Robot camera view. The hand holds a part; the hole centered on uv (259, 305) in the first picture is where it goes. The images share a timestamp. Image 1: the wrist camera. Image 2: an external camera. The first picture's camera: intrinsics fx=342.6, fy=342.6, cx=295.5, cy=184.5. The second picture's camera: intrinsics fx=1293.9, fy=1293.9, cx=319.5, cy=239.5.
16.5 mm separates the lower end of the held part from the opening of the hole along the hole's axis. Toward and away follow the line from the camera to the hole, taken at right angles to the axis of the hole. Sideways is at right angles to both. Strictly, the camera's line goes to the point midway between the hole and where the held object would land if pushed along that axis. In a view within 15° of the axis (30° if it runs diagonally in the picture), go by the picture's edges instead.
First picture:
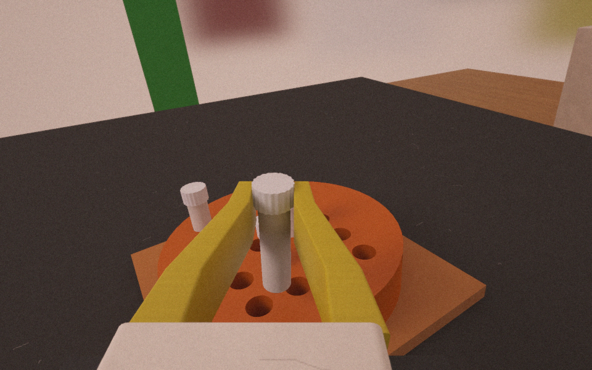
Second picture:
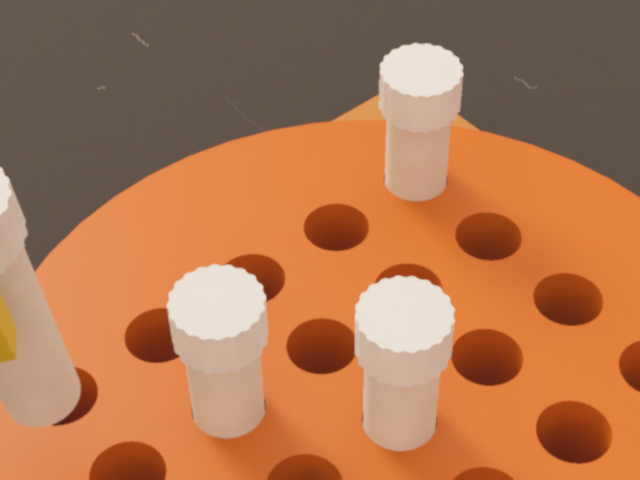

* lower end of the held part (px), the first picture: (277, 283)
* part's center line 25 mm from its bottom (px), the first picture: (275, 247)
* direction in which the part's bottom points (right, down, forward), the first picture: [0.00, 0.86, 0.51]
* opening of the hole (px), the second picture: (61, 395)
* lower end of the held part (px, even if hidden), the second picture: (43, 395)
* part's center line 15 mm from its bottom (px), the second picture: (25, 356)
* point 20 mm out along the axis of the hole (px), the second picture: (45, 337)
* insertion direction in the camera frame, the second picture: [0.02, 0.68, 0.73]
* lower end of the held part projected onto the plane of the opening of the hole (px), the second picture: (57, 442)
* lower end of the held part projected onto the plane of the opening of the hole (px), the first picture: (280, 305)

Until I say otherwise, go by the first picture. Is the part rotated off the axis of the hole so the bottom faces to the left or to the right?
left

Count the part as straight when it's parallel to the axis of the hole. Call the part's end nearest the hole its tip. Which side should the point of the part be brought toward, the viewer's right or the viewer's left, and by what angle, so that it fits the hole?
The viewer's right, 5°

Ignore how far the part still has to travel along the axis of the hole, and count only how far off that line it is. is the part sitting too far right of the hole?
yes

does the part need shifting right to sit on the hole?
no

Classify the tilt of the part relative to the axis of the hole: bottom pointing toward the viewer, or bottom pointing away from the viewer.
away

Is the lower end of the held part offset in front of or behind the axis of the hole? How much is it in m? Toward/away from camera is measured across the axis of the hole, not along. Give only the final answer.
0.0033 m in front

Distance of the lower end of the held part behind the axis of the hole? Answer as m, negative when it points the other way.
-0.0033

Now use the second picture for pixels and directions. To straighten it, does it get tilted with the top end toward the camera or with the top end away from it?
Top away

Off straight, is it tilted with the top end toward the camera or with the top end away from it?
Top toward
